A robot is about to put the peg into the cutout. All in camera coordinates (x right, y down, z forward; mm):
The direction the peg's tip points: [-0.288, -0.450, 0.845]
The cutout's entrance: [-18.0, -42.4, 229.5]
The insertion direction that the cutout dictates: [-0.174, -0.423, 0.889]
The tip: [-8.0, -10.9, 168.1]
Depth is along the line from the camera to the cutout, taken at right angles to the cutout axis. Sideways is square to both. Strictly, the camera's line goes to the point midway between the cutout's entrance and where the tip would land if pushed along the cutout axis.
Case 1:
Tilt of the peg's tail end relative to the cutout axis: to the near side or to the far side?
far side
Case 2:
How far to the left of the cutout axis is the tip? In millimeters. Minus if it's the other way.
2.7
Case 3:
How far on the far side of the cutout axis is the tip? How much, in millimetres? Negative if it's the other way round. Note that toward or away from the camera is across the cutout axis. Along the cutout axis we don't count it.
1.3
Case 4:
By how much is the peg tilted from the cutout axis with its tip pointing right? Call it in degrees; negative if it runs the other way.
-6
